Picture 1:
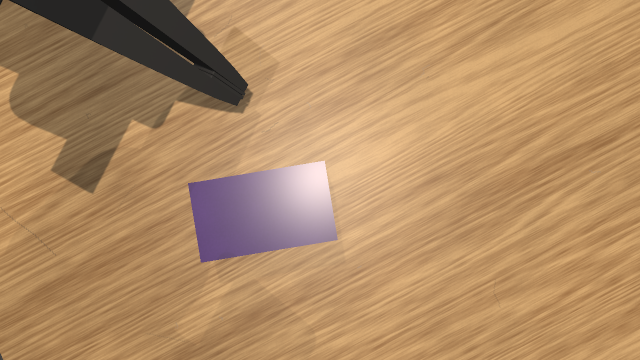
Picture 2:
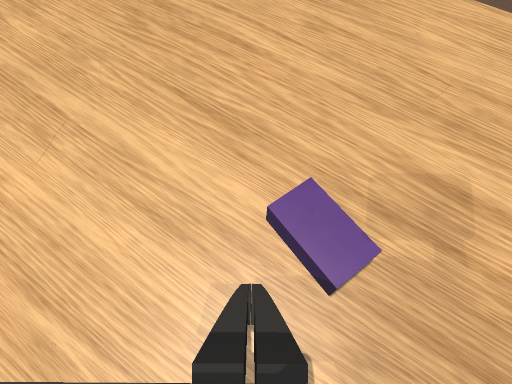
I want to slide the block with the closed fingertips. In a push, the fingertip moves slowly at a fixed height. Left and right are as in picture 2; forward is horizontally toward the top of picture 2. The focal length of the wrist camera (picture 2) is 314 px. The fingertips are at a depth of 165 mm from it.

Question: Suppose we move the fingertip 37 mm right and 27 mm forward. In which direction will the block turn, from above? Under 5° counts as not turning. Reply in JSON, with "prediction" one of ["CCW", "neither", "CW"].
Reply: {"prediction": "CCW"}

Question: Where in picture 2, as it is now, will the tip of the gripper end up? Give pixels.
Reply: (317, 247)
